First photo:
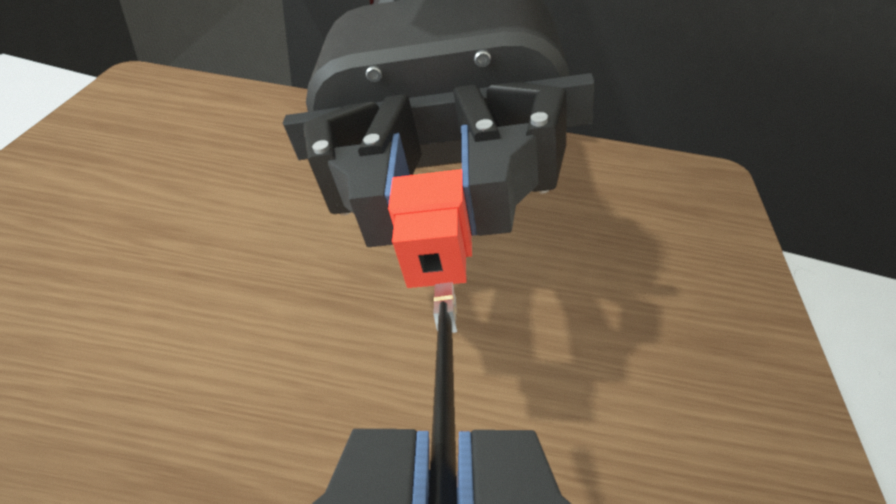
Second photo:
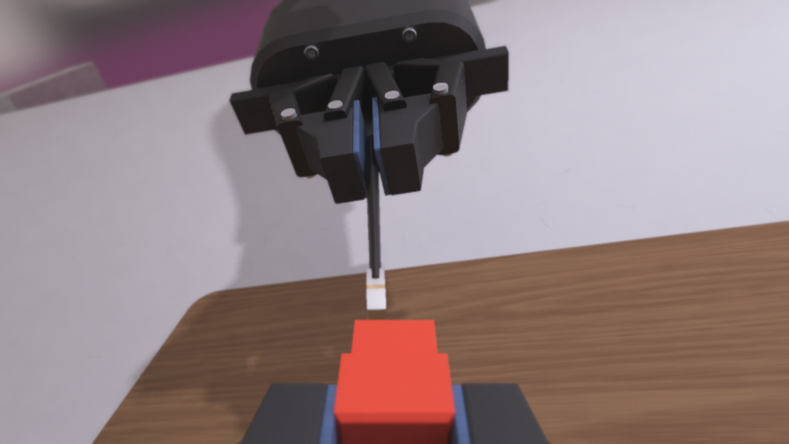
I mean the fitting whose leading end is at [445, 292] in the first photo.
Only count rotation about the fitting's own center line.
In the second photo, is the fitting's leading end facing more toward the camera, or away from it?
toward

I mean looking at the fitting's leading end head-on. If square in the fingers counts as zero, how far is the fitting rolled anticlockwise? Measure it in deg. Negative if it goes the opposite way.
-10
